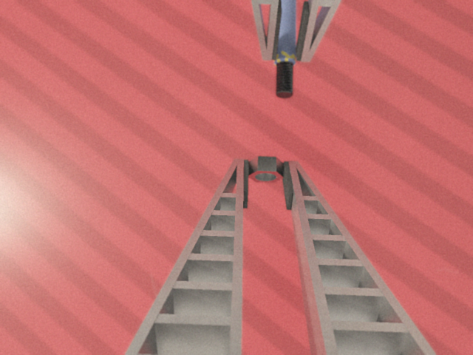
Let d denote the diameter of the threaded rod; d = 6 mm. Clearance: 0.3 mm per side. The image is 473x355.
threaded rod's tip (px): (284, 95)
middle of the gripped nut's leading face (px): (265, 161)
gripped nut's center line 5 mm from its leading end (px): (265, 176)
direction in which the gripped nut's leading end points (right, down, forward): [0.04, -0.93, 0.37]
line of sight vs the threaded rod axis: 67°
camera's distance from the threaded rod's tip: 14.2 cm
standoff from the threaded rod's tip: 23.7 mm
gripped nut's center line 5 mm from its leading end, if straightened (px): (265, 177)
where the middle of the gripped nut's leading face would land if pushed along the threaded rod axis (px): (267, 89)
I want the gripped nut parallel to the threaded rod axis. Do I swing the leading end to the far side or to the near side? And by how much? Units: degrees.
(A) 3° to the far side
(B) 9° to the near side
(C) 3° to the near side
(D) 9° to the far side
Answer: B
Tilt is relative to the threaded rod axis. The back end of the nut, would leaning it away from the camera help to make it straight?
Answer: Yes
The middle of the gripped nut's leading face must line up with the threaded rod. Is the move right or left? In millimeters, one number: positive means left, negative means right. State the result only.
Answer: -5.4
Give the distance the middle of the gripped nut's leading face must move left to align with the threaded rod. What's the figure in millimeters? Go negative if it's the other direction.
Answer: -5.4
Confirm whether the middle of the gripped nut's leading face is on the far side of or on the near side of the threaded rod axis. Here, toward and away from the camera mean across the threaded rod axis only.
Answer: near side
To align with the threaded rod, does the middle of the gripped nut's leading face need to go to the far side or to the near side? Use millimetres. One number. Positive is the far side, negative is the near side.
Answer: 4.4
